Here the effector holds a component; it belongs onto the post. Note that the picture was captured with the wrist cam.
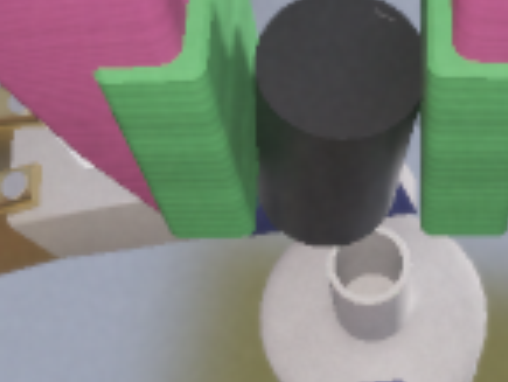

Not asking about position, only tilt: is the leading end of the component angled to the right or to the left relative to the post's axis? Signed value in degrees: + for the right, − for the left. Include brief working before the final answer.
Leading end at x=326, y=183
20 mm back along its center line: x=336, y=99
If it were straight, that would be at x=313, y=103
The difference has a component of 23.7 px to the right
At about 10.51 px/mm, that's 23.7 / 10.51 = 2.3 mm
Its rear end leans asin(2.3 / 20) = 7° that way, so its leading end points to the left
So: -7
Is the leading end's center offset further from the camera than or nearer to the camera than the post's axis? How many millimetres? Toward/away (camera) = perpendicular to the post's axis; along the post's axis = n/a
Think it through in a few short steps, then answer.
Leading end at x=326, y=183, post at x=368, y=263
Gap along the axis ≈ 24.6 mm
Pushed straight on, it lands at x=337, y=254
Its miss has a component of 12.7 px further from the camera
Scale that way ≈ 7.12 px/mm
Offset = 12.7 / 7.12 = 1.8 mm
So: further, 1.8 mm
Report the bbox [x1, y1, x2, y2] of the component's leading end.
[256, 121, 394, 248]
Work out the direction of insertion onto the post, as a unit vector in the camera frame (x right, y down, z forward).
[0.00, 0.23, 0.97]
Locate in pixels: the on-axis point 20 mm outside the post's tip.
x=363, y=208
